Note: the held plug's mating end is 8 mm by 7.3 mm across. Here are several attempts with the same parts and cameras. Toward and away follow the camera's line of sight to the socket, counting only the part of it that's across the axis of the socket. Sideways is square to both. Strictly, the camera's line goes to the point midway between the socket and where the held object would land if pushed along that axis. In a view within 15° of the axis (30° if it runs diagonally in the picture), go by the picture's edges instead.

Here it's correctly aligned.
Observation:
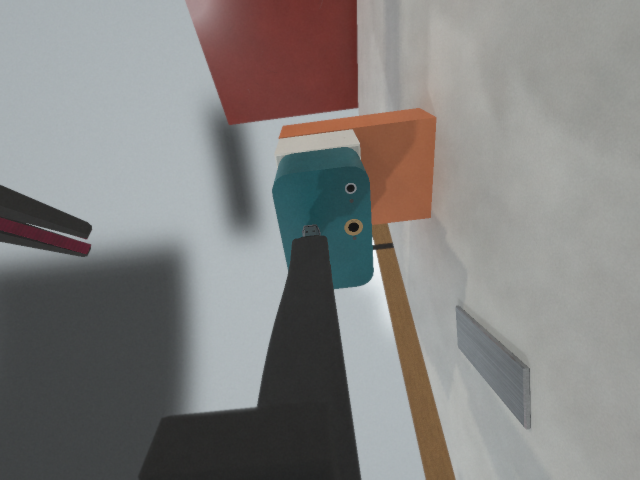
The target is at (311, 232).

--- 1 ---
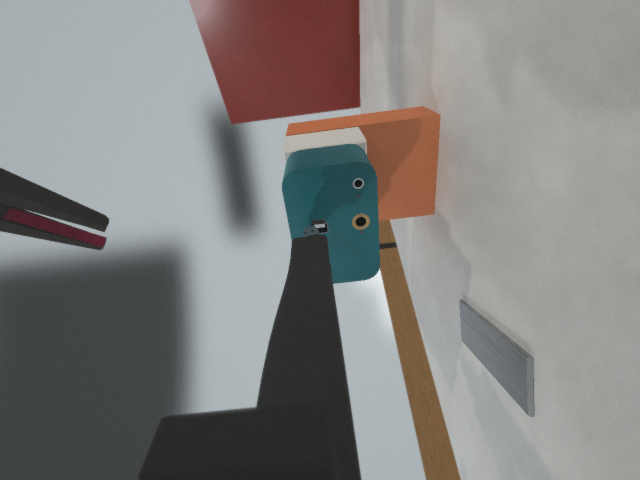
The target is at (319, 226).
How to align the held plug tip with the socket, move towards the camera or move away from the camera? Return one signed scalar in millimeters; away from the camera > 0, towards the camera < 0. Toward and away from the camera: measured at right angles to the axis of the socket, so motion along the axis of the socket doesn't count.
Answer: -0.5

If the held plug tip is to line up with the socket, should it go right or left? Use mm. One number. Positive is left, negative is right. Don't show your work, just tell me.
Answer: -4.5
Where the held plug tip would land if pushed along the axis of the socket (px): (311, 227)
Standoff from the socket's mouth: 5.4 mm

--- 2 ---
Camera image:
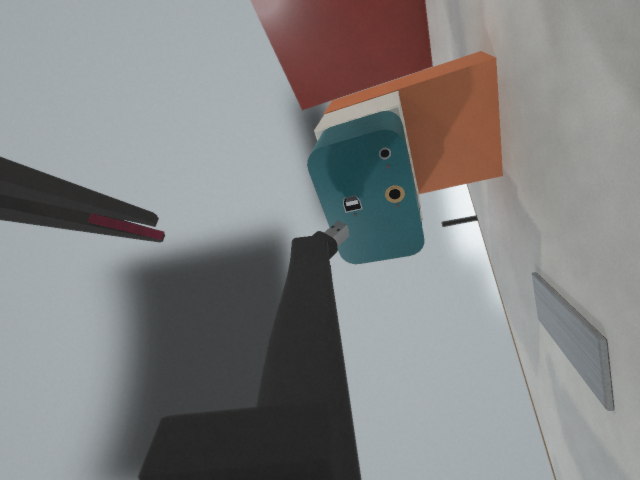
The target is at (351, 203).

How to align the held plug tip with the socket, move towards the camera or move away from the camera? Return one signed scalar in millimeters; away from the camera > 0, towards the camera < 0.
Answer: -6.1

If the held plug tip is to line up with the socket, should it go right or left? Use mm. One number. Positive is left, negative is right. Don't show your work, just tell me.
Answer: -1.9

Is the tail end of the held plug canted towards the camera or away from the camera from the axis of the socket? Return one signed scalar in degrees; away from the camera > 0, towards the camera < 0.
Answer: 18
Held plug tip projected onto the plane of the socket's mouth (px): (346, 212)
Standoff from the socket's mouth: 14.9 mm

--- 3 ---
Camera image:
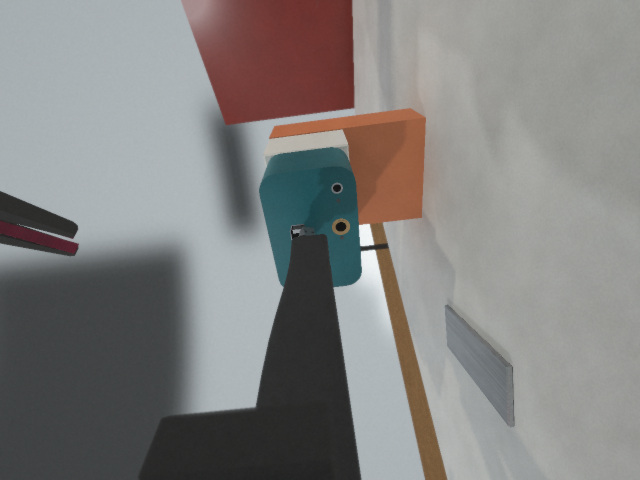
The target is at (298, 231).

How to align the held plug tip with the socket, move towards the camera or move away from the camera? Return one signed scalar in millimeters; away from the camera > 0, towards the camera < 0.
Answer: 0.5

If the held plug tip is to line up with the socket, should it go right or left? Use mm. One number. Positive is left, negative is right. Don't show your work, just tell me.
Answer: 4.4
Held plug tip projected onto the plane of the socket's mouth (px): (306, 231)
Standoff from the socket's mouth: 1.7 mm

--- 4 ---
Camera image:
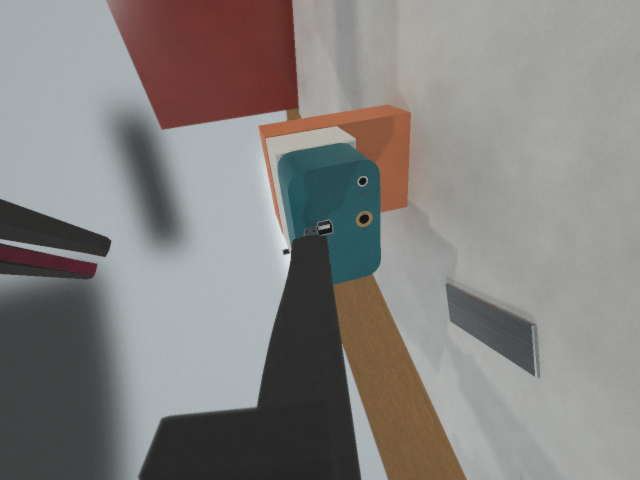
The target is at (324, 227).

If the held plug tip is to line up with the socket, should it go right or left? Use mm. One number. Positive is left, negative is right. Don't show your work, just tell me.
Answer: -7.4
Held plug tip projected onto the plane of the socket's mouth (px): (310, 231)
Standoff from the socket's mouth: 1.0 mm

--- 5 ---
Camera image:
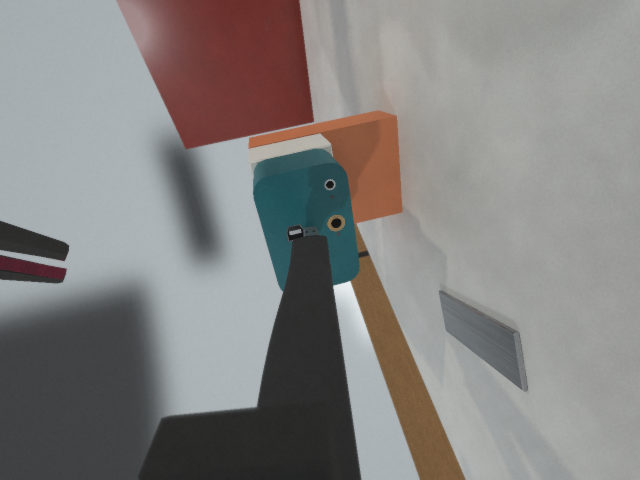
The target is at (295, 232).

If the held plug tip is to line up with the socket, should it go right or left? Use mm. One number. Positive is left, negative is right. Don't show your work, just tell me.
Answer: 8.1
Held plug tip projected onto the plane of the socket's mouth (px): (310, 230)
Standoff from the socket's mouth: 2.7 mm

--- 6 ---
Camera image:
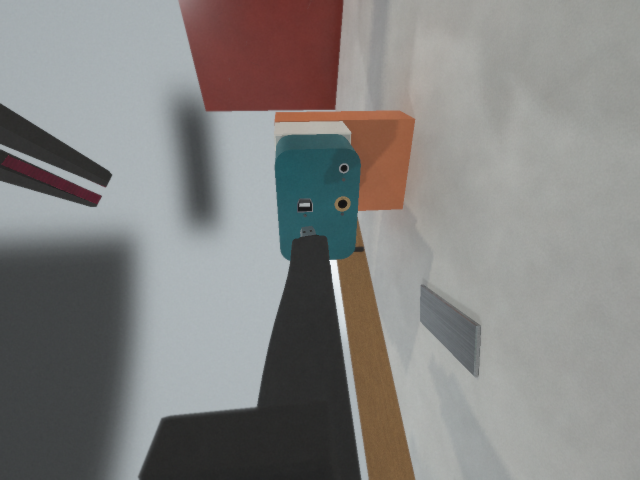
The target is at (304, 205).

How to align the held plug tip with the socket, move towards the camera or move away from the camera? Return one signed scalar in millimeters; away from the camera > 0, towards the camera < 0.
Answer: -3.4

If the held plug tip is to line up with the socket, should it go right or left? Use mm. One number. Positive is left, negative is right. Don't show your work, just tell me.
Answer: -0.4
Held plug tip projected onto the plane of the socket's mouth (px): (304, 210)
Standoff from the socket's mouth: 26.9 mm

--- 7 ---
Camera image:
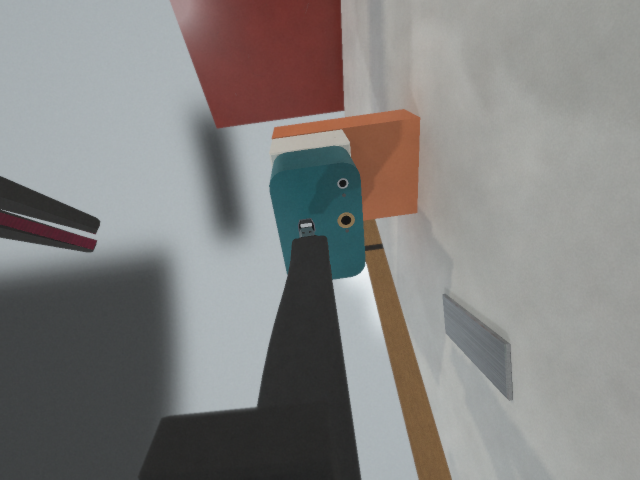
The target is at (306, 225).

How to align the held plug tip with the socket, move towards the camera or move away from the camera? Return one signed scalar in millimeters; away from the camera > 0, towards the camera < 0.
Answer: 1.4

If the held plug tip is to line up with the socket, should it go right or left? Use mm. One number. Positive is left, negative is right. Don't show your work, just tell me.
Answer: -0.1
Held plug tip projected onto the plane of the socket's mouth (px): (306, 223)
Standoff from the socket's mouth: 11.6 mm
